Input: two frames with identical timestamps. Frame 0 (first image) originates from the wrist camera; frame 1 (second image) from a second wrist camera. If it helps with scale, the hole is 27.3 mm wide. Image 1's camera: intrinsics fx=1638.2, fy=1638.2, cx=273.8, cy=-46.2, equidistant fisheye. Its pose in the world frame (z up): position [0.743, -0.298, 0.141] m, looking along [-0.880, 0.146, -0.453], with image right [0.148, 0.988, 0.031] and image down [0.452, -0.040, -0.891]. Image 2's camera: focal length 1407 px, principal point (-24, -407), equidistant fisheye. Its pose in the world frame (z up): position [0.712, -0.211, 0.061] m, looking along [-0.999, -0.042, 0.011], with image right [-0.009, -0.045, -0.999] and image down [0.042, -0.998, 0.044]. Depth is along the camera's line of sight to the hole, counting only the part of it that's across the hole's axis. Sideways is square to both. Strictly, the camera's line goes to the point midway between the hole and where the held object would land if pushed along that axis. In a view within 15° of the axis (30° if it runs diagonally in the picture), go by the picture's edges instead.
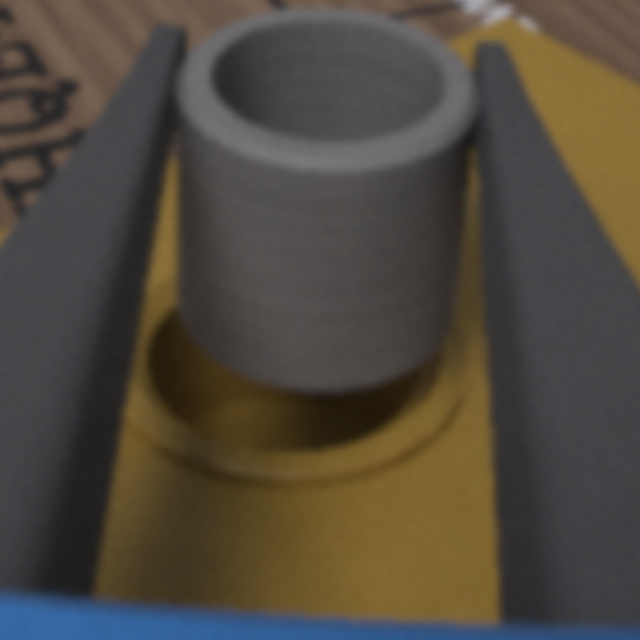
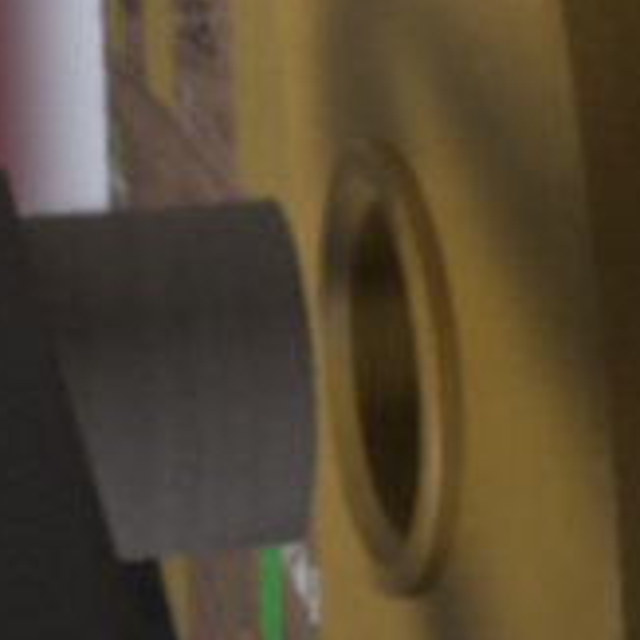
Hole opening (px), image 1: (284, 343)
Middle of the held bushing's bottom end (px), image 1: (316, 297)
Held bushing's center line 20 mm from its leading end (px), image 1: (325, 121)
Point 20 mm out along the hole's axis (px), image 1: (291, 177)
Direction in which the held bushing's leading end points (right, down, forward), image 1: [-0.03, 0.89, 0.45]
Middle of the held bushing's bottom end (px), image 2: (280, 370)
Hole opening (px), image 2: (366, 372)
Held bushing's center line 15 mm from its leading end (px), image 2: (76, 387)
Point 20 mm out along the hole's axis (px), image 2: (104, 397)
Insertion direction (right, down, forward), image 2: [1.00, -0.04, -0.01]
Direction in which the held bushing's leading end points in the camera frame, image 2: [1.00, -0.05, -0.01]
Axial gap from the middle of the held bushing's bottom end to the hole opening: 7 mm
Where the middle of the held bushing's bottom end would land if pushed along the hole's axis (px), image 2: (374, 359)
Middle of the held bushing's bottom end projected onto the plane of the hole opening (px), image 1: (312, 353)
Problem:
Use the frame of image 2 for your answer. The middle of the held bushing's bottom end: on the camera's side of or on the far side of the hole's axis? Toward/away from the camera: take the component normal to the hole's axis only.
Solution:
Camera's side
